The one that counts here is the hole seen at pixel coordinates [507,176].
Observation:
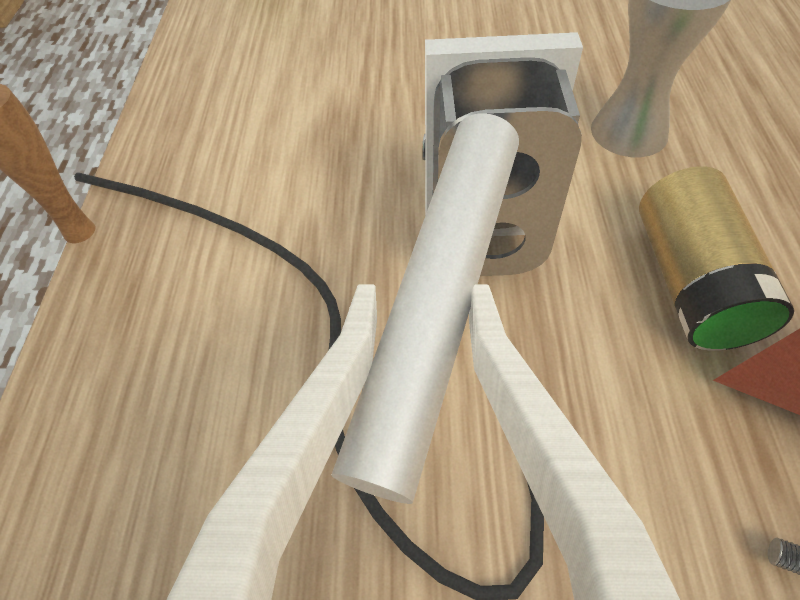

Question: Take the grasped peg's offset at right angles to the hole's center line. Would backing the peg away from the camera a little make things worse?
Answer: No
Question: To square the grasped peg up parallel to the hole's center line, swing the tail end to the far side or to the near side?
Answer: Near side
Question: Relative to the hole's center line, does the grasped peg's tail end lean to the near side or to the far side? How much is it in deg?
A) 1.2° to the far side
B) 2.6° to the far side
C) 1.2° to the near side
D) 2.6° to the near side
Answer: B
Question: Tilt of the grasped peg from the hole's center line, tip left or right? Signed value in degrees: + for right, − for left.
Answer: 20.7
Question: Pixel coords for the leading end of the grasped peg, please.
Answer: (487, 138)
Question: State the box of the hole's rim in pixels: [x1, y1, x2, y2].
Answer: [476, 151, 539, 199]
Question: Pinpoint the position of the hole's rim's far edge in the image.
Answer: (511, 198)
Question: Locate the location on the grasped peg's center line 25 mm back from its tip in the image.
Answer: (464, 207)
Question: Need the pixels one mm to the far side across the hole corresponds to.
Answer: 2.3
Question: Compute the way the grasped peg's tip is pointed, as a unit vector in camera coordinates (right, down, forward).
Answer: [0.30, -0.86, 0.42]
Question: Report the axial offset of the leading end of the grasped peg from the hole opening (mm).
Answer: 4.7
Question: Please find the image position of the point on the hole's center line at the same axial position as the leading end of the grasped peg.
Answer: (509, 187)
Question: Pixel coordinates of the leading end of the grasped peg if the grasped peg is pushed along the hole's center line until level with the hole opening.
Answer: (485, 127)
